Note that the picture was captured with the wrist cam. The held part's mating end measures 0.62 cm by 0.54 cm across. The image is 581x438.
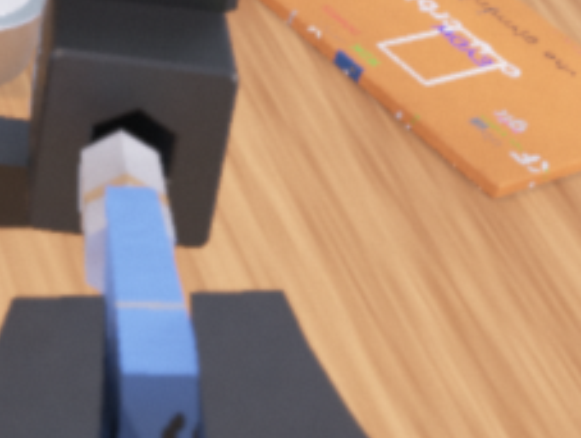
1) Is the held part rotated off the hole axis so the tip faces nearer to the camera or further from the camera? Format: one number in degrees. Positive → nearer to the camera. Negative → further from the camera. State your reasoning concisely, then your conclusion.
Tip at [118, 171]
30 mm back along its center line: [139, 332]
If it were straight, that would be at [131, 416]
The difference has a component of 78.8 px nearer to the camera
At about 14.77 px/mm, that's 78.8 / 14.77 = 5.3 mm
Its back end leans asin(5.3 / 30) = 10° that way, so its tip points further from the camera
=> -10
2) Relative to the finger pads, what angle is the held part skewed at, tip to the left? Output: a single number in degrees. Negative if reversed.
3
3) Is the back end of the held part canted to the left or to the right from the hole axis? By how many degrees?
1° right
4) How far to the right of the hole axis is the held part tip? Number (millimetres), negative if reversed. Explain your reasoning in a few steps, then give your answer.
Tip at [118, 171], hole at [130, 154]
Gap along the axis ≈ 5.1 mm
Pushed straight in, it lands at [116, 140]
Its miss has a component of 13.4 px to the left
Scale that way ≈ 13.4 px/mm
Offset = 13.4 / 13.4 = 1.0 mm
=> -1.0
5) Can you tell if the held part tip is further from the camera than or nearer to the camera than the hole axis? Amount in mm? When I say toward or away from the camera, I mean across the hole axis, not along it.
1.2 mm nearer
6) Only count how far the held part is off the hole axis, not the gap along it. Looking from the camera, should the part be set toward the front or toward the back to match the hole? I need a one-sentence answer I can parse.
It should be set toward the back.
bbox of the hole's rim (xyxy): [86, 112, 175, 194]
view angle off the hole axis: 27°
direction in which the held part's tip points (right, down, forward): [-0.03, -0.25, 0.97]
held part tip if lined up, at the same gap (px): [133, 186]
